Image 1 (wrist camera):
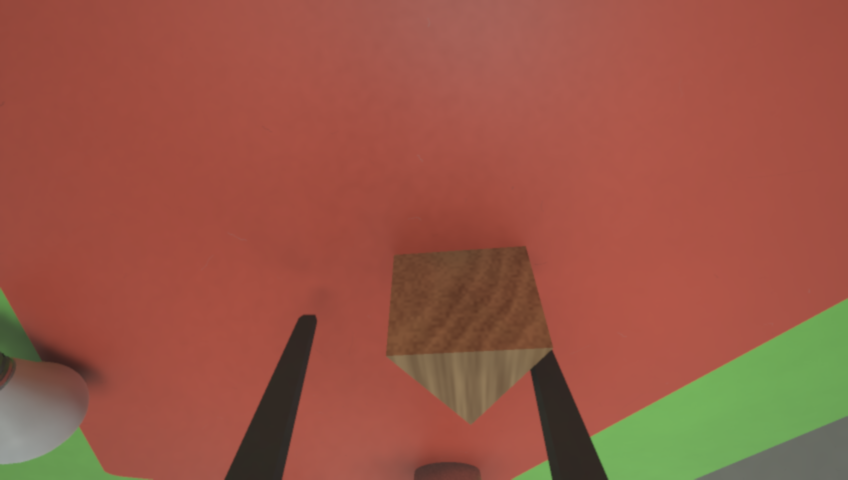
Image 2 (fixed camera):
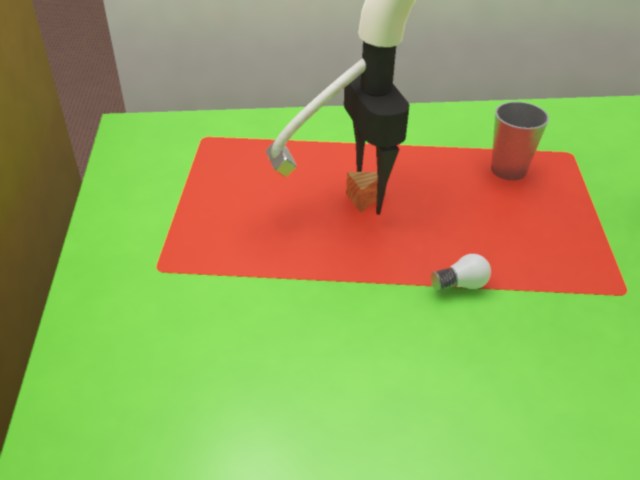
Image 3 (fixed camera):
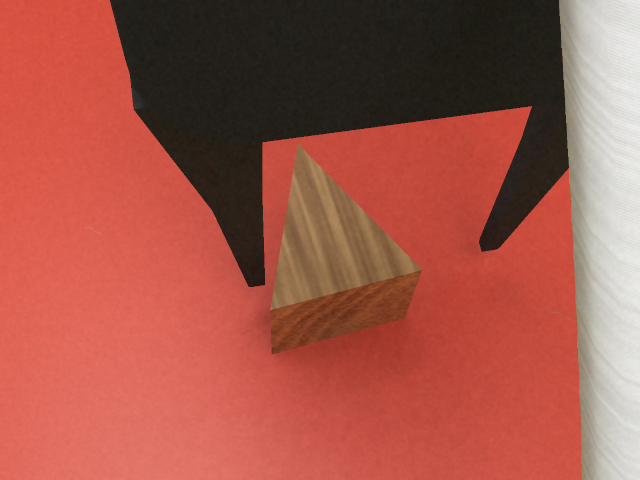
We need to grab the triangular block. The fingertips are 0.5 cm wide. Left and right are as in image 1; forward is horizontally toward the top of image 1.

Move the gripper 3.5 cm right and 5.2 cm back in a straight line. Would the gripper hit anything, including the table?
No
